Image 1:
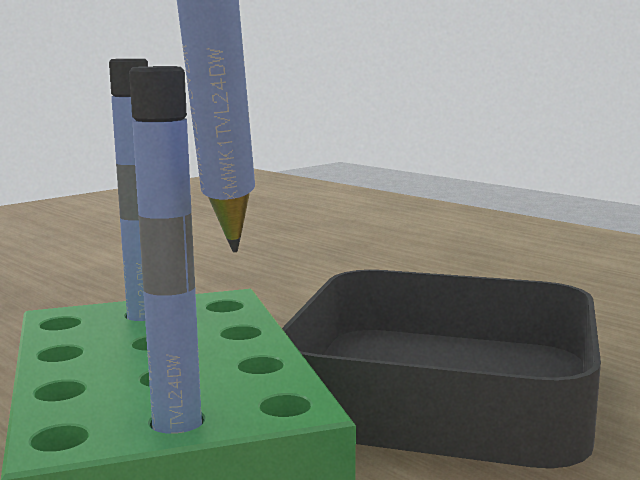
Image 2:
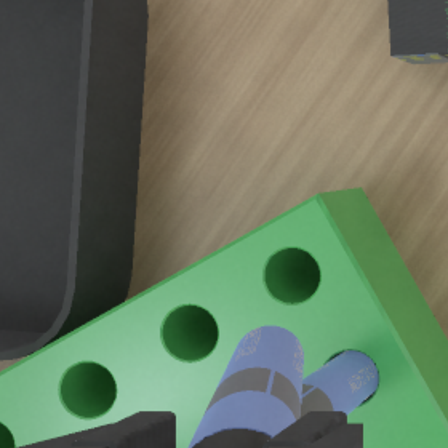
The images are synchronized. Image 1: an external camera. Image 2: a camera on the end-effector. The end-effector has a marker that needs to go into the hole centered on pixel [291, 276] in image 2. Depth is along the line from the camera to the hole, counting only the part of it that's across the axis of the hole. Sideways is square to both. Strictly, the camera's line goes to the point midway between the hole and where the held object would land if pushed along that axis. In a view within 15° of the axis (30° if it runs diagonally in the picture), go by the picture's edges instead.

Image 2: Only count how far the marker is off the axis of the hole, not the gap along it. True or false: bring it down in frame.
False

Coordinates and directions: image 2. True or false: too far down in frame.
True

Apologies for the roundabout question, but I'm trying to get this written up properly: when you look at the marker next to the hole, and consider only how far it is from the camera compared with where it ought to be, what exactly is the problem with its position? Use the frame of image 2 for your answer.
It's too close to the camera

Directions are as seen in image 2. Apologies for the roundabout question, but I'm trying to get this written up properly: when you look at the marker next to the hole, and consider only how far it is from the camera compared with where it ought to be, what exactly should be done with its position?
Move it farther from the camera

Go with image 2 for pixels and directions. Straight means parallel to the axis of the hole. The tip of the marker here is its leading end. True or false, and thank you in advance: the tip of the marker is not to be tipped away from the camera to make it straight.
True
